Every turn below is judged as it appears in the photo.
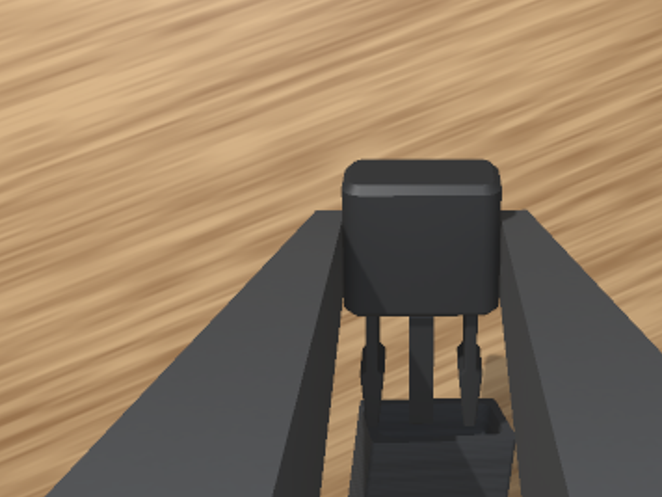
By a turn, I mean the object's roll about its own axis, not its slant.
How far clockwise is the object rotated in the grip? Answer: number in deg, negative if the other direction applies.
0
